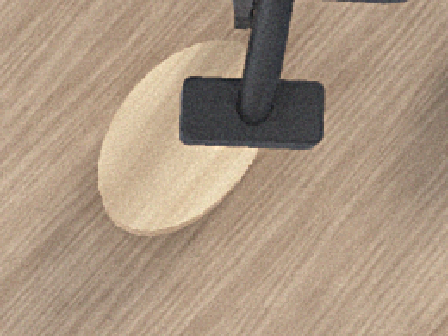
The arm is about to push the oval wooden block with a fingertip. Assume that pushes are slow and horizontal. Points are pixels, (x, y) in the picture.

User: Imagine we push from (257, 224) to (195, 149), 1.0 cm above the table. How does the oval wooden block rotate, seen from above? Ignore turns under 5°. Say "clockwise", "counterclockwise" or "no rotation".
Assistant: no rotation
